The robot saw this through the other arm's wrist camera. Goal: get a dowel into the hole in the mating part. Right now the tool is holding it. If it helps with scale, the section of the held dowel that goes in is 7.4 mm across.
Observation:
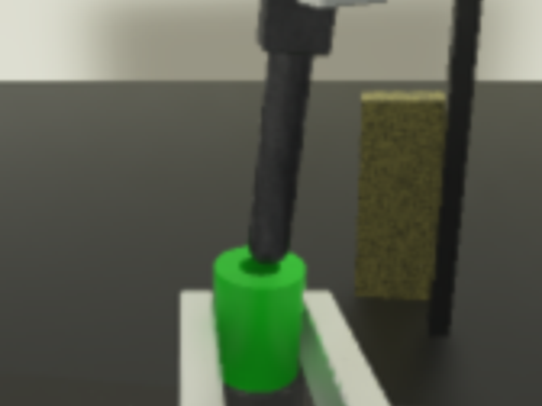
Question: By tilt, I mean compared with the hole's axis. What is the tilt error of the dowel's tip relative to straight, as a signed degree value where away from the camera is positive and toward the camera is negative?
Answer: -5°
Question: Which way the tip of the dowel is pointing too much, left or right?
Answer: It points too much to the left.
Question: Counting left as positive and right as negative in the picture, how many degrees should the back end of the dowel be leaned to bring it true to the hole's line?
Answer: 4°
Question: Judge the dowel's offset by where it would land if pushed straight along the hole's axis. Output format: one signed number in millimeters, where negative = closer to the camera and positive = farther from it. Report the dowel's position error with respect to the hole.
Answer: -3
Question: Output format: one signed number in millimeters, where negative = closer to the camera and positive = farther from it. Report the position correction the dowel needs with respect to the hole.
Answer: 3
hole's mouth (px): (259, 266)
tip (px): (266, 263)
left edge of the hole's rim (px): (238, 265)
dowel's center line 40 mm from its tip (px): (293, 32)
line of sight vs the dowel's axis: 68°
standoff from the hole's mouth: 2 mm
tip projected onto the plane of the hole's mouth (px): (265, 274)
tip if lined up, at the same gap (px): (260, 255)
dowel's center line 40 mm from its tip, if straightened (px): (277, 35)
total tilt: 7°
